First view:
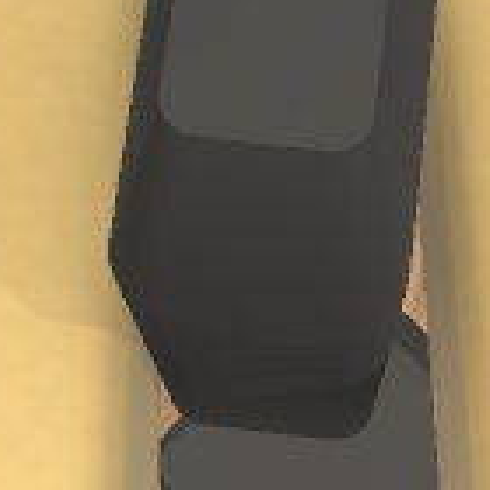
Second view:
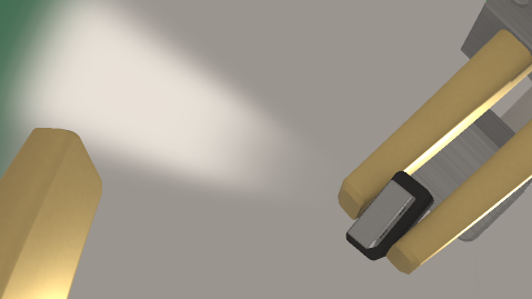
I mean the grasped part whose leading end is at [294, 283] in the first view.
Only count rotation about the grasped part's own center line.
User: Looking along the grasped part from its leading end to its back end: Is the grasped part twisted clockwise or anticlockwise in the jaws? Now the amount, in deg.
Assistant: 8 degrees anticlockwise
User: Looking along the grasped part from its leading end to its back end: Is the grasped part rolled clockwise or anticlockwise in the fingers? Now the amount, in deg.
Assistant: 8 degrees anticlockwise
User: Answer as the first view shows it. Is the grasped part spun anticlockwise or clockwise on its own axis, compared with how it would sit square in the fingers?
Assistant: Clockwise
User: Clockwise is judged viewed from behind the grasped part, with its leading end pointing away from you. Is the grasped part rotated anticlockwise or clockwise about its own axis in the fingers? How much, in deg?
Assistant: 8 degrees clockwise
